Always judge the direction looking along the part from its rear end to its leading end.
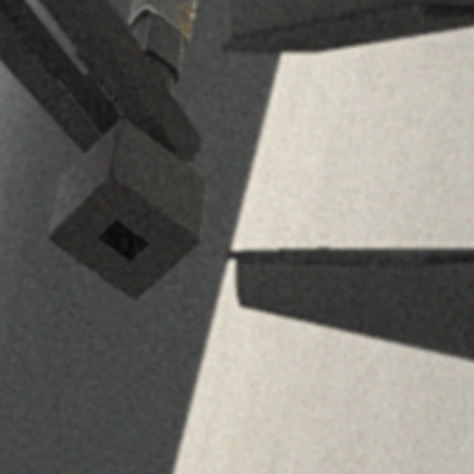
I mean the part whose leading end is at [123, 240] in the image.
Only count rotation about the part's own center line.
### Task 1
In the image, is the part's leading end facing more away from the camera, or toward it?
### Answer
toward
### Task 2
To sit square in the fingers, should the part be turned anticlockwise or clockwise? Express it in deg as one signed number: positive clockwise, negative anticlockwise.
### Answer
+6
